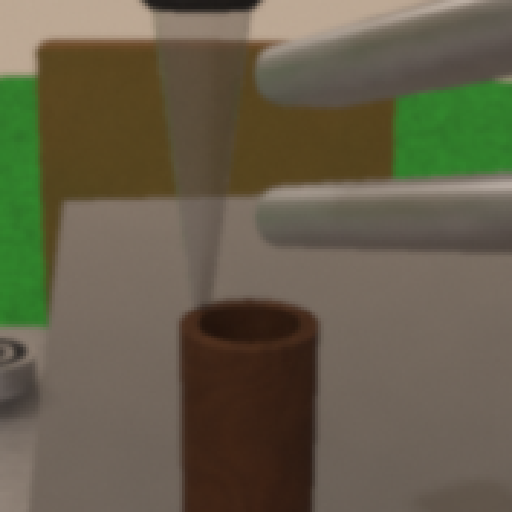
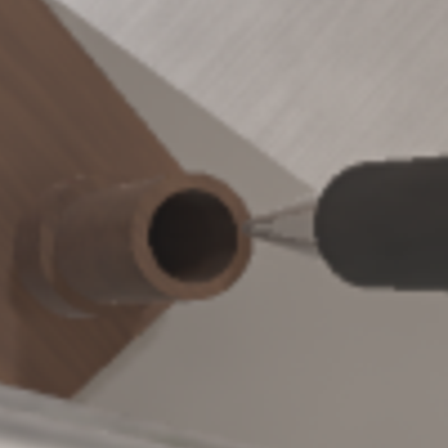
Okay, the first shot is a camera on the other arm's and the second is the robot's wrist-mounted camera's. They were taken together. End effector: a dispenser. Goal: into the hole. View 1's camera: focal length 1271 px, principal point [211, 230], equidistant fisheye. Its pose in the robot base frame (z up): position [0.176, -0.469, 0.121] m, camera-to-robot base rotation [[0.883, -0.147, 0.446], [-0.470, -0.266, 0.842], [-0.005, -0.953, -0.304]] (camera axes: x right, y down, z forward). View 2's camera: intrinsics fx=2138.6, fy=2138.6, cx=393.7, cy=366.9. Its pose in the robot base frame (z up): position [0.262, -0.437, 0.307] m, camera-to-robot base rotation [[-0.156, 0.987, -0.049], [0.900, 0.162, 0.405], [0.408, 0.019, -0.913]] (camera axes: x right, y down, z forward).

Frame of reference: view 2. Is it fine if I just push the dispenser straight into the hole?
No. Swing the dispenser's tail end 2.1° toward the top of the picture, pivoting on its tip. Move the dispenser 7.0 mm nearer to the camera. Then push it straight in.

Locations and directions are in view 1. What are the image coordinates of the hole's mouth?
[249, 323]

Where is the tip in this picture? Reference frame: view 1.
[201, 305]

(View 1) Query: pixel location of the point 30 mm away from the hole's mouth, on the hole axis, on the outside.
[250, 45]

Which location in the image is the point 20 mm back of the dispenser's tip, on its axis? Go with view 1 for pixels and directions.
[201, 127]

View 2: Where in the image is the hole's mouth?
[193, 236]

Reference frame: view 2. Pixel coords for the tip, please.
[250, 227]

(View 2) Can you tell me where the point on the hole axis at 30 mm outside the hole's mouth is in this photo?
[286, 225]

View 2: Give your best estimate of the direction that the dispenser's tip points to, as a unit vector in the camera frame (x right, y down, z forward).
[-0.43, -0.05, 0.90]

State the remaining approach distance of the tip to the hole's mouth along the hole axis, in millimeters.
0.2 mm

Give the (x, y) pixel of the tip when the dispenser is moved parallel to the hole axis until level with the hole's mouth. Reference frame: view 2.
[249, 227]

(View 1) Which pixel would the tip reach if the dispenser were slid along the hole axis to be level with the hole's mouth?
[201, 307]
